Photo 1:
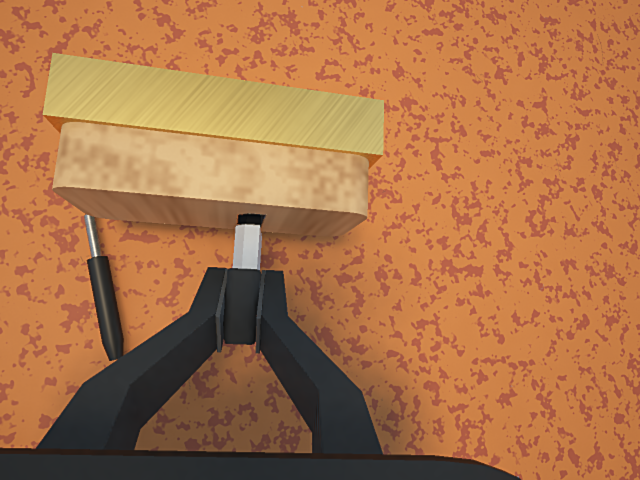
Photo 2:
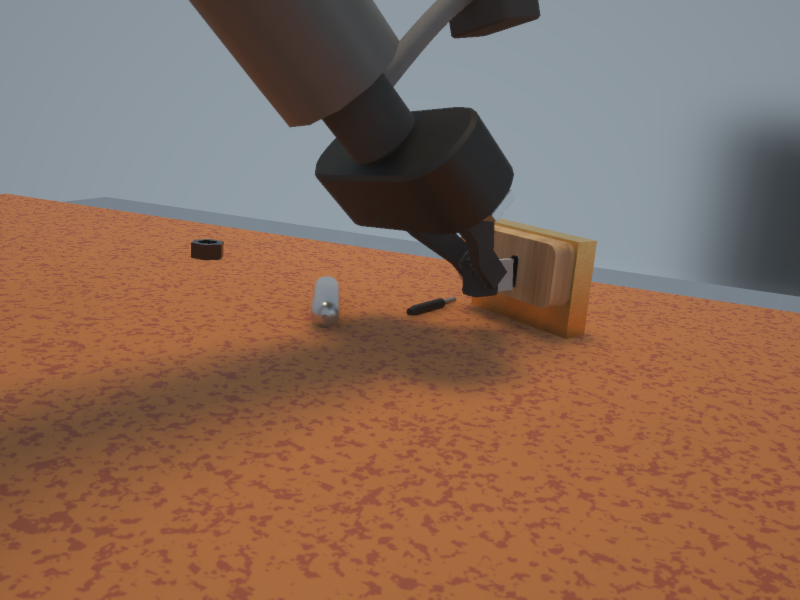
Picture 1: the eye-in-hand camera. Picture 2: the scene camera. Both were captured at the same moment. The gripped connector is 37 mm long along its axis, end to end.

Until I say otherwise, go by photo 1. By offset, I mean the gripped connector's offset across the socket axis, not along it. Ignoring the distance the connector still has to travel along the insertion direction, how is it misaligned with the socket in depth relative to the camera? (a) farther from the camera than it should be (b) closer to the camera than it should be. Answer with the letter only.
a
